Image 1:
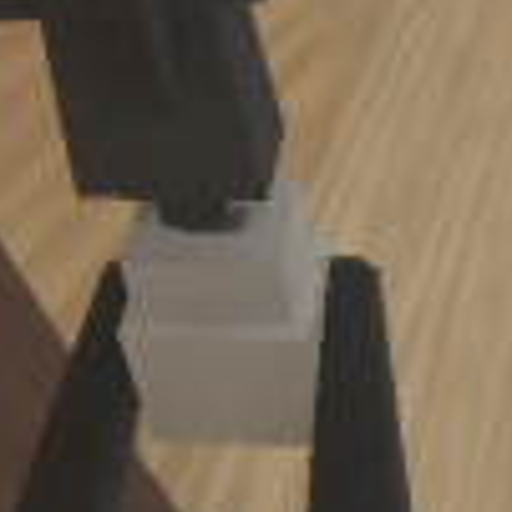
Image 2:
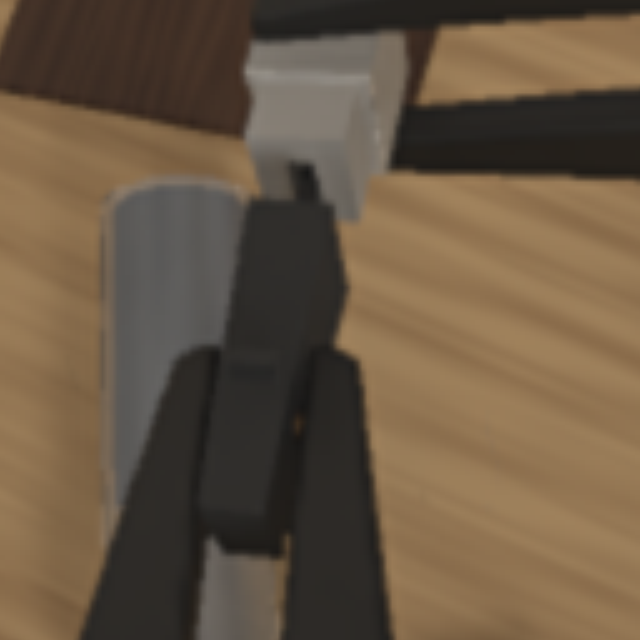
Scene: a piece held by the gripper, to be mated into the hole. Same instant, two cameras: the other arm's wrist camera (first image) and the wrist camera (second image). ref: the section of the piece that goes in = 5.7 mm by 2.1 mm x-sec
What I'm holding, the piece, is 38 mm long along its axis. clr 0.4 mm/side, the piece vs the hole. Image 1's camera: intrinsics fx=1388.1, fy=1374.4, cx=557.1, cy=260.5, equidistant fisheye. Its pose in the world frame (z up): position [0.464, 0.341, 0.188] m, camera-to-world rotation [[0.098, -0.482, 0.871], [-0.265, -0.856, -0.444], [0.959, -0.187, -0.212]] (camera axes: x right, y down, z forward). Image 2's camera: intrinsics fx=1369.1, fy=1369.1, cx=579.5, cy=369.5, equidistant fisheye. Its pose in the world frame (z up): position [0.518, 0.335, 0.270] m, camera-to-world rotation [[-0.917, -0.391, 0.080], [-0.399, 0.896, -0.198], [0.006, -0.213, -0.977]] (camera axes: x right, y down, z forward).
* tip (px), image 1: (196, 218)
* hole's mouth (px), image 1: (209, 220)
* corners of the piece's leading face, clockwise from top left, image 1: (167, 209), (230, 210), (226, 228), (162, 227)
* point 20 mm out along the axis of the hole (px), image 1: (170, 36)
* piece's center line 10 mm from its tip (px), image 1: (173, 131)
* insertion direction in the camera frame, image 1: [-0.02, 0.68, 0.73]
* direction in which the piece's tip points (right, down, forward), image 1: [0.00, 0.68, 0.73]
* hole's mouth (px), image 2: (304, 180)
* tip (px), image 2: (312, 194)
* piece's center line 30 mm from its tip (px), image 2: (257, 452)
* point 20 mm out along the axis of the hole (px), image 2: (266, 342)
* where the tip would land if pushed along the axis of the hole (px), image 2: (314, 185)
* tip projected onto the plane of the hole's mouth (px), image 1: (198, 228)

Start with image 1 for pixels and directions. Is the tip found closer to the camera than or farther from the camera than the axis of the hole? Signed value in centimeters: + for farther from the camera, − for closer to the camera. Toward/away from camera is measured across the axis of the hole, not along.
-0.07

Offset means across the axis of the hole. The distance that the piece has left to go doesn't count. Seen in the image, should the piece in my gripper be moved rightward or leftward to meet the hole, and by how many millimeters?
Rightward, 1.1 mm

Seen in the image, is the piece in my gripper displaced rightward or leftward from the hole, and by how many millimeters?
Leftward, 1.1 mm
